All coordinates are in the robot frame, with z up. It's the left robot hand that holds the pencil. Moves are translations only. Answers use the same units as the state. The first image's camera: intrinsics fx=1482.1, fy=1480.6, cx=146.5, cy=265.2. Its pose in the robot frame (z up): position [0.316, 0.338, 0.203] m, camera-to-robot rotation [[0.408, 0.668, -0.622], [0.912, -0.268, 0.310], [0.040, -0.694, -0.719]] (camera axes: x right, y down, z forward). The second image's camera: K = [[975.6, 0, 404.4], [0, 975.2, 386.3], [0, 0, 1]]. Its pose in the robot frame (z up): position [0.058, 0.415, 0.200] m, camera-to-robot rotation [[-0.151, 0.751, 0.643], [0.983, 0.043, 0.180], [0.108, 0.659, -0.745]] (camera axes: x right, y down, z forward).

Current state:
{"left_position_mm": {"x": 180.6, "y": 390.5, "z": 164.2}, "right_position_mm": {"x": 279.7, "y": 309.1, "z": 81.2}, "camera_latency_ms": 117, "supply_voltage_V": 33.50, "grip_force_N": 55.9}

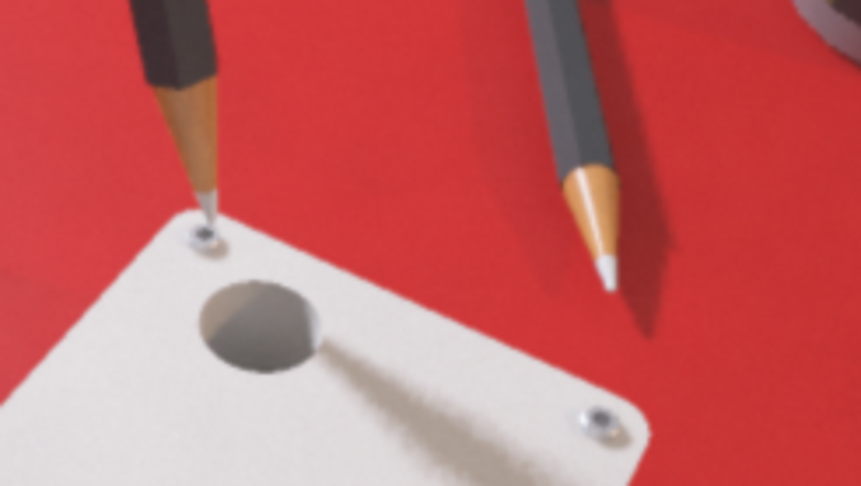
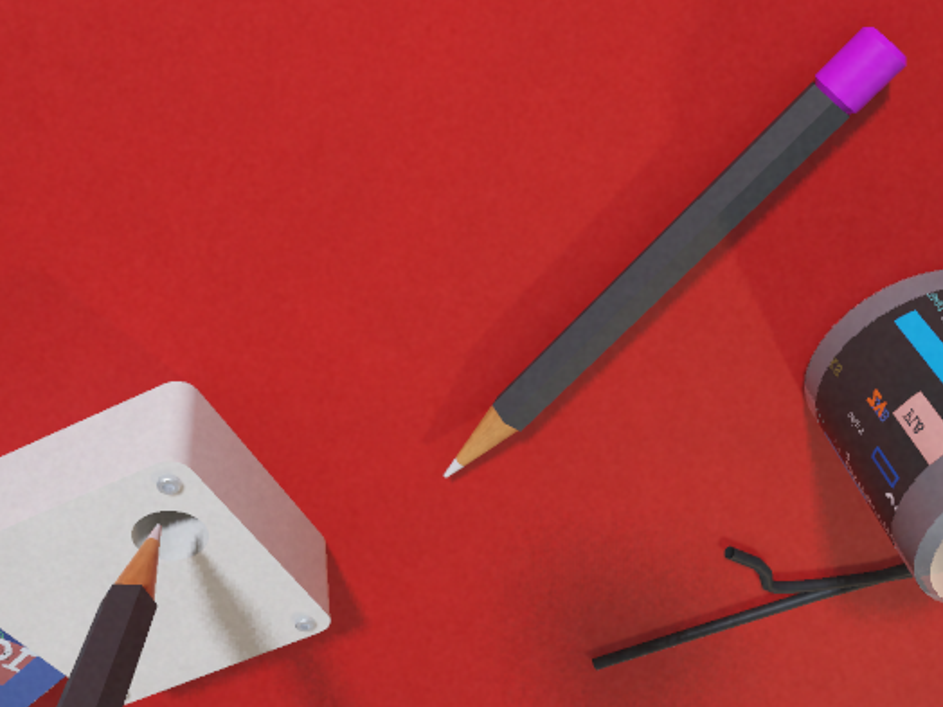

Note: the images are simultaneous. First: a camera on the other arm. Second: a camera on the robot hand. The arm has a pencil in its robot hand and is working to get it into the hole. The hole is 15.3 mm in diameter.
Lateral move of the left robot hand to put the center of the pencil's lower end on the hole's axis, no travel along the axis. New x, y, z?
{"x": 192.2, "y": 392.1, "z": 164.2}
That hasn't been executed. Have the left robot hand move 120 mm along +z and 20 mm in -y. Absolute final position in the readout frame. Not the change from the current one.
{"x": 180.6, "y": 370.5, "z": 284.2}
